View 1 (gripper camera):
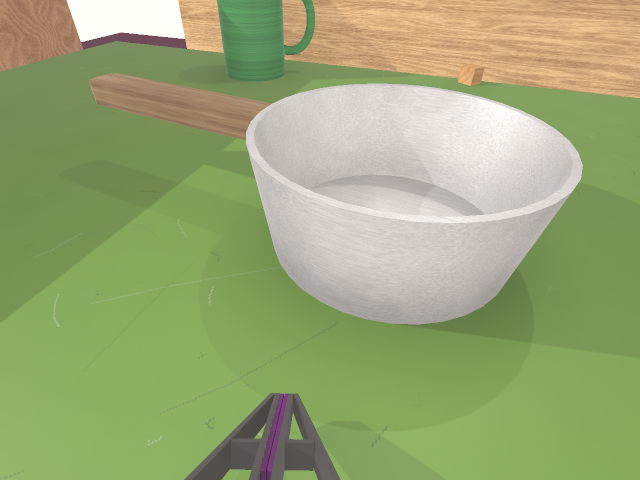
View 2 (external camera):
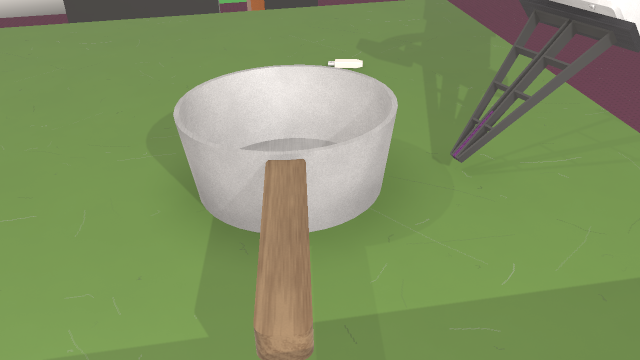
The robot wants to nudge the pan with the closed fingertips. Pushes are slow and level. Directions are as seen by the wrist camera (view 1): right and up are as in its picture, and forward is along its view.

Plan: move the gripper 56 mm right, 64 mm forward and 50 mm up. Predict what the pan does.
It slides, and turns counterclockwise by about 20° (seen from above).
